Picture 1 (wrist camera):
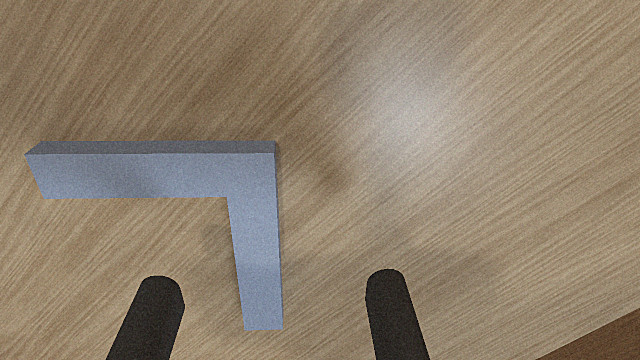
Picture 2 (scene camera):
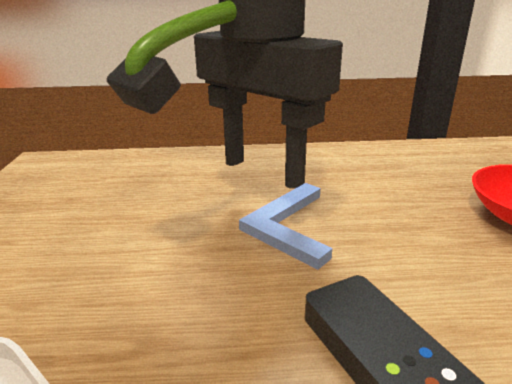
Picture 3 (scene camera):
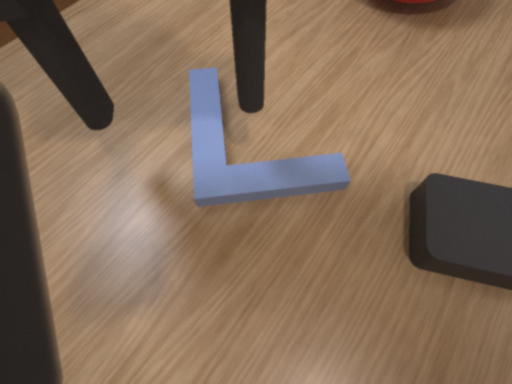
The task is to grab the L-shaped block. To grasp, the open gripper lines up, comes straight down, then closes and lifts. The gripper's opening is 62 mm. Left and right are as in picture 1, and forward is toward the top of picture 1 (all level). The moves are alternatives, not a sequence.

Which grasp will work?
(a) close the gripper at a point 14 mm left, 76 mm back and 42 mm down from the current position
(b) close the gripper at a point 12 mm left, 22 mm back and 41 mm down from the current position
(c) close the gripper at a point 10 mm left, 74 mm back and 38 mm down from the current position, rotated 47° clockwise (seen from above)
(b)
